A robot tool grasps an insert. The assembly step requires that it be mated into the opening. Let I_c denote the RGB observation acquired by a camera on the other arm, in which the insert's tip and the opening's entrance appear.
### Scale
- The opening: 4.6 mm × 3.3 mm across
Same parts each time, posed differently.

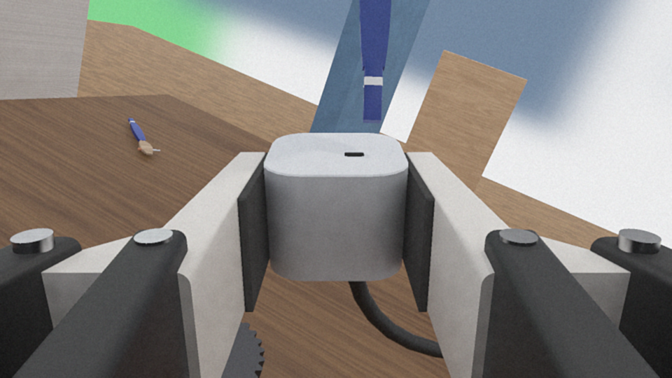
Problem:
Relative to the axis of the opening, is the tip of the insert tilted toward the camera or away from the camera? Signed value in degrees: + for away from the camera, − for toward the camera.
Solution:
-29
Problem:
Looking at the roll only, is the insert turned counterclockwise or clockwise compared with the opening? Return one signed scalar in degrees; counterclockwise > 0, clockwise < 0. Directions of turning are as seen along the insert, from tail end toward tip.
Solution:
-1
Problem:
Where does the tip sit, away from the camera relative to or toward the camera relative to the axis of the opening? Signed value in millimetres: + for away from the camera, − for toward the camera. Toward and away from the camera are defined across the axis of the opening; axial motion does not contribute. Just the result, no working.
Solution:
0.3

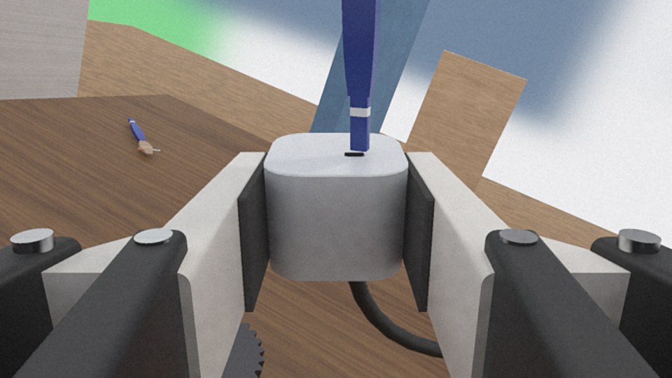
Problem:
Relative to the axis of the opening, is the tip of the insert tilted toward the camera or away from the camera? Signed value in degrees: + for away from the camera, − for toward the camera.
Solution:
0
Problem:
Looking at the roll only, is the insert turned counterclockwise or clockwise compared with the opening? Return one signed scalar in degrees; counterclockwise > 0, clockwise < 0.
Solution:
-22

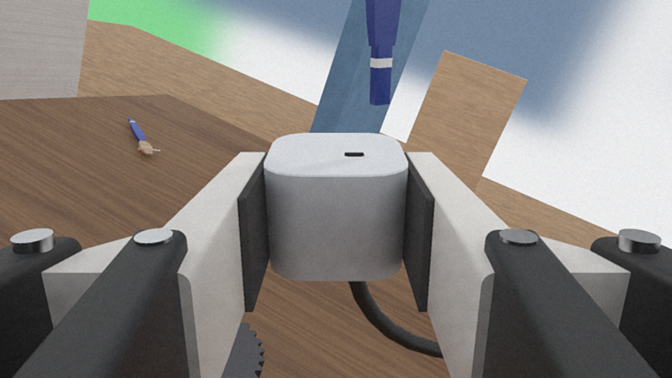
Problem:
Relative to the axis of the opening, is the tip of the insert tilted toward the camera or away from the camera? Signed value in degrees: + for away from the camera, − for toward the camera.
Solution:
0
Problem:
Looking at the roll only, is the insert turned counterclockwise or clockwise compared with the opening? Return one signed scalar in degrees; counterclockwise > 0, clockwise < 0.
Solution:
29
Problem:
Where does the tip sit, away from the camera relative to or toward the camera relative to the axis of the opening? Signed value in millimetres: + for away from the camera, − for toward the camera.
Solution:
0.9

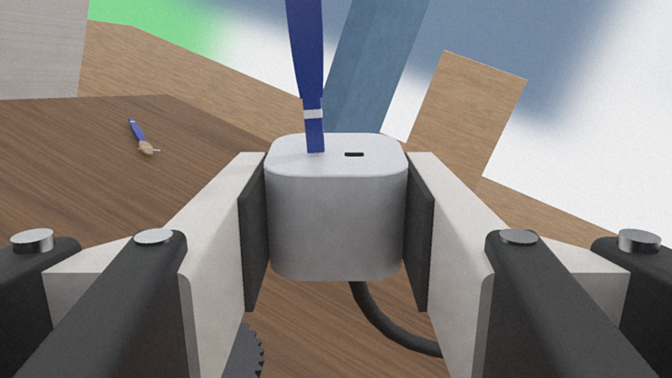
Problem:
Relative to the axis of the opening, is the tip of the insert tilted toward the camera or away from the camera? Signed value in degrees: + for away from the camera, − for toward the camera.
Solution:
-2
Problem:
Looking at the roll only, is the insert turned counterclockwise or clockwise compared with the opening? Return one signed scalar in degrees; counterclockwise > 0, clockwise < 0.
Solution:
0
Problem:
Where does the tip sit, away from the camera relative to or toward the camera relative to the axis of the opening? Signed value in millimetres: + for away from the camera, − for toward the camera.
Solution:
0.2

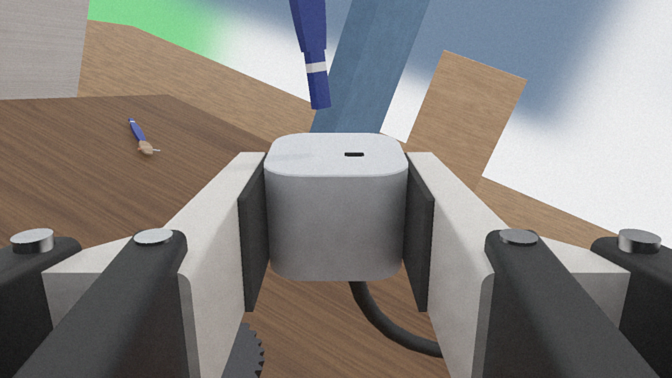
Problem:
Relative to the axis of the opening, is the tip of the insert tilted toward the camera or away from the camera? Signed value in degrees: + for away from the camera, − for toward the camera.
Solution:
-5
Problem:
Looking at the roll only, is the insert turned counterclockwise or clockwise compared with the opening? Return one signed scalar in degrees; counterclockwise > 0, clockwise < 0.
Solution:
35
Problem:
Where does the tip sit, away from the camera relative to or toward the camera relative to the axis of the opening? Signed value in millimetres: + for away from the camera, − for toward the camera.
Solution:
1.3

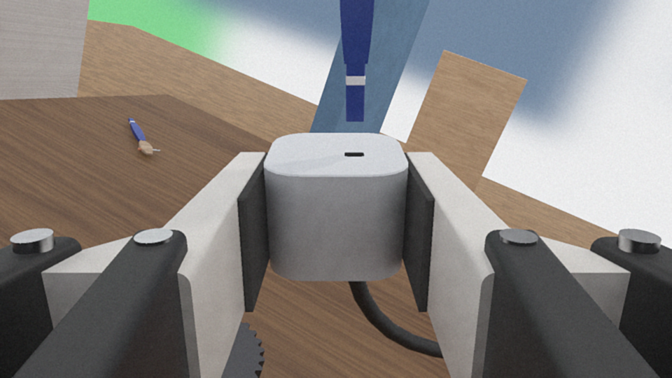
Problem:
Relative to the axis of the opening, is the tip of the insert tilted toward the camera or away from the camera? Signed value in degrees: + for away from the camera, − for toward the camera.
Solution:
0
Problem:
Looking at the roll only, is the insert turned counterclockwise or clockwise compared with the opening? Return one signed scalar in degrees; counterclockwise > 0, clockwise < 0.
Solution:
0
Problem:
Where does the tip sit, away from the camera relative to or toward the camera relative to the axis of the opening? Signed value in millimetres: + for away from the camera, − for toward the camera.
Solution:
0.0

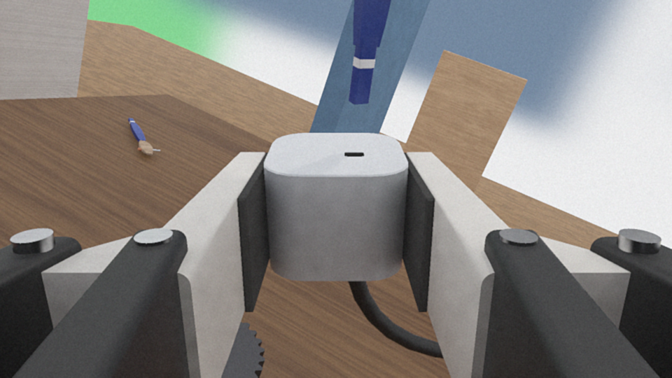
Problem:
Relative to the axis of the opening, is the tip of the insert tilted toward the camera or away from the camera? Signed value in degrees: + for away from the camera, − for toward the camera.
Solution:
7
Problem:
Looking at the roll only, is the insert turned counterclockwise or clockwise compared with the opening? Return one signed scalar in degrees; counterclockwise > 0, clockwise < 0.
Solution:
30
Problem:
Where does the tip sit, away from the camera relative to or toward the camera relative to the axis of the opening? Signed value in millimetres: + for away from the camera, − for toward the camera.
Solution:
1.8

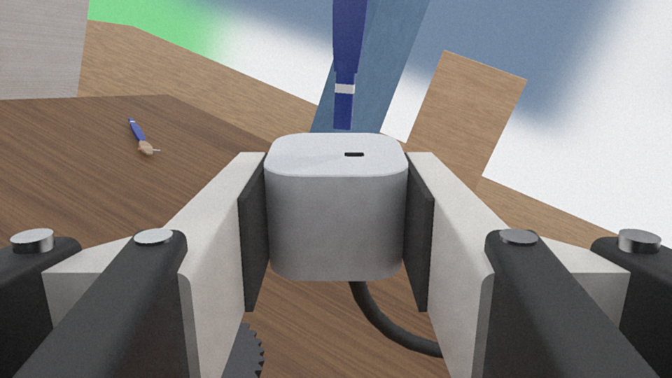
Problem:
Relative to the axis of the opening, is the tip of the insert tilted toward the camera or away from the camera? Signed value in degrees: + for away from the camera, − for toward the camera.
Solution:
-4
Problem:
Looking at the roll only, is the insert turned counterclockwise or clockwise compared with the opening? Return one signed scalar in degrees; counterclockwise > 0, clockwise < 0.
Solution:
-8
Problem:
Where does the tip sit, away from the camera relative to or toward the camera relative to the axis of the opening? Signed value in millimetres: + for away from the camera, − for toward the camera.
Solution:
-0.1
